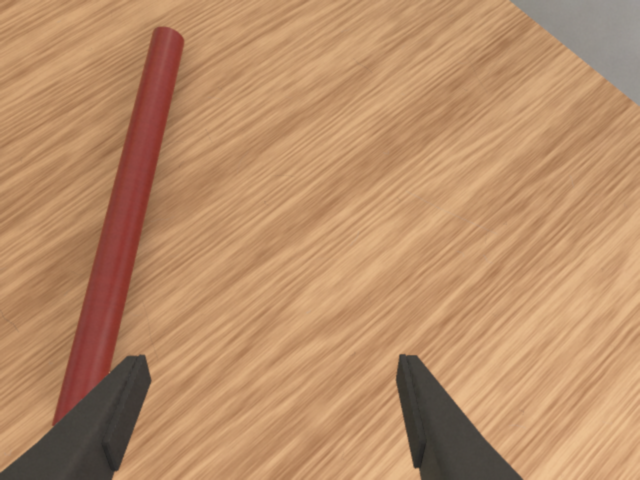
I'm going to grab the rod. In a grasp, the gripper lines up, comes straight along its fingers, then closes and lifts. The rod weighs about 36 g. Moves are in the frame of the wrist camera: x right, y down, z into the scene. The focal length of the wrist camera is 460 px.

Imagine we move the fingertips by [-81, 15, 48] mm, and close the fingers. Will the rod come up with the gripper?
Yes
